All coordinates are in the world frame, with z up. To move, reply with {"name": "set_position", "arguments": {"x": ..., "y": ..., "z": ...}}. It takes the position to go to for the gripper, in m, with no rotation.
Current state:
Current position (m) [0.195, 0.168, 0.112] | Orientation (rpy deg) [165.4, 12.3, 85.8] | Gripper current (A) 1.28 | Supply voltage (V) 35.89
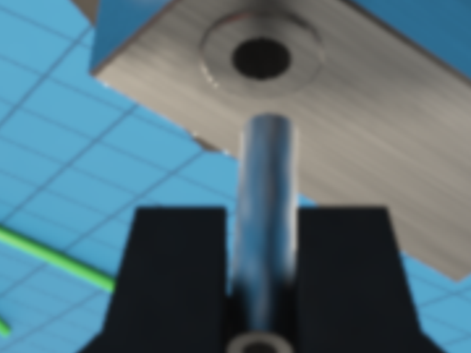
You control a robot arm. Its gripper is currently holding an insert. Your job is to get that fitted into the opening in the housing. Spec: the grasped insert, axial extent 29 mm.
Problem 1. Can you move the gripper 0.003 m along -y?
{"name": "set_position", "arguments": {"x": 0.195, "y": 0.165, "z": 0.112}}

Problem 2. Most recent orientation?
[165.4, 12.3, 85.8]
